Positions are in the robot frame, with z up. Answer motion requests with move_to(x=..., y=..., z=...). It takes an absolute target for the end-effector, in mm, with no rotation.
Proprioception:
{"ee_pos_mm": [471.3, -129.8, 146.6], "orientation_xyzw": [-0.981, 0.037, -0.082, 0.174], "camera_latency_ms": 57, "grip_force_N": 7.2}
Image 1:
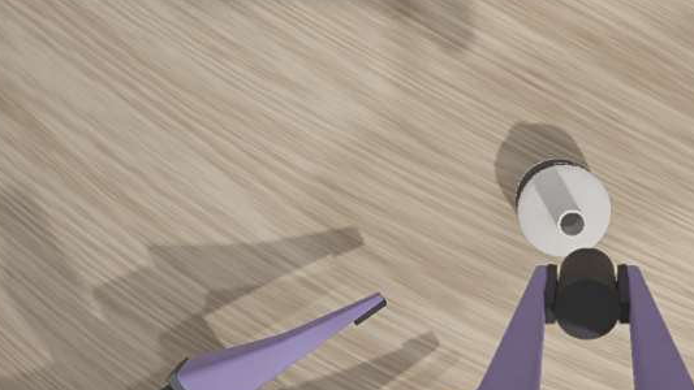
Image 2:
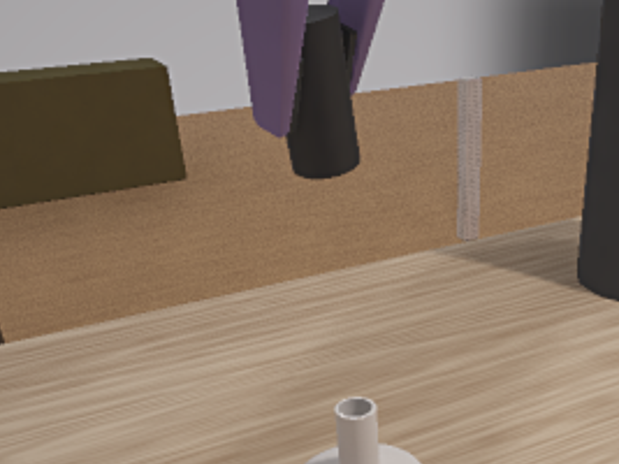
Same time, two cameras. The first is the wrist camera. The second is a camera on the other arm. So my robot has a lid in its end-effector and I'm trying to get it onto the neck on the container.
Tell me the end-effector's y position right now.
-129.8

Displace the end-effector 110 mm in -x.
move_to(x=361.3, y=-129.8, z=146.6)
